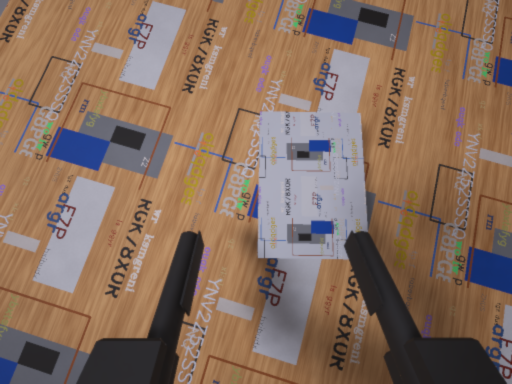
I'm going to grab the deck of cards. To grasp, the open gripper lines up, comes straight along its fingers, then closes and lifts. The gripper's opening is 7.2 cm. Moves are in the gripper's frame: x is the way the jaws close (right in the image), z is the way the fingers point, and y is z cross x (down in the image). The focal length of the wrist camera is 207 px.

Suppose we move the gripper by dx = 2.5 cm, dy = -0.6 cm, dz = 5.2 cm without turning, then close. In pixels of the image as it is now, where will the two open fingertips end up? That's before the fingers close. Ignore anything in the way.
[253, 167] and [361, 168]

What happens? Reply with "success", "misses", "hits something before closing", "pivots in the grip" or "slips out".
success
